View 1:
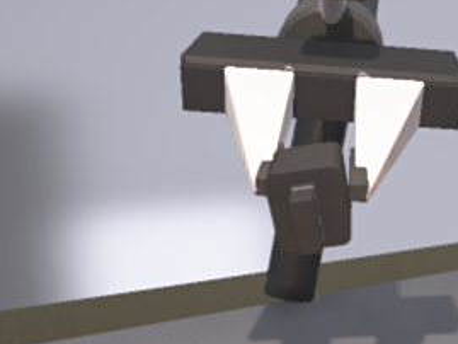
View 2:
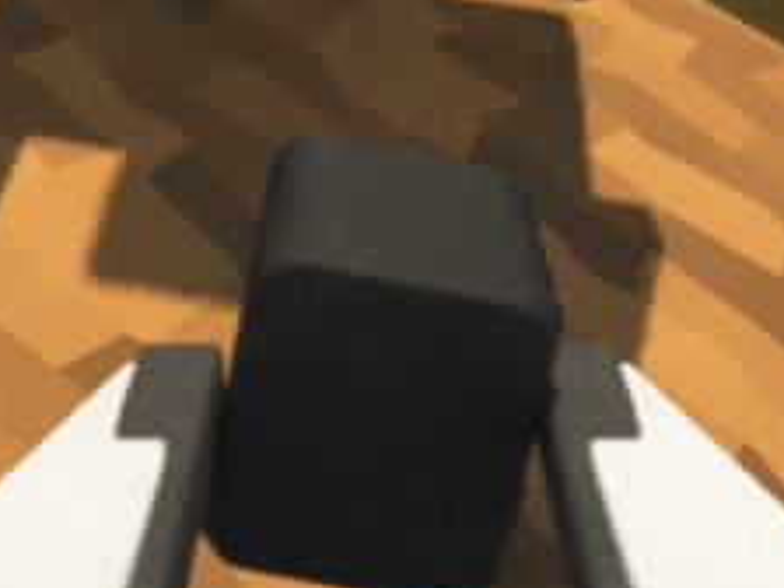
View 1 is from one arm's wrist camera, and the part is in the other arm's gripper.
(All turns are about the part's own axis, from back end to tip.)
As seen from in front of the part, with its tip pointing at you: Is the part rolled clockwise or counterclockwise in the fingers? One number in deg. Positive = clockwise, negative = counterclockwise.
-12
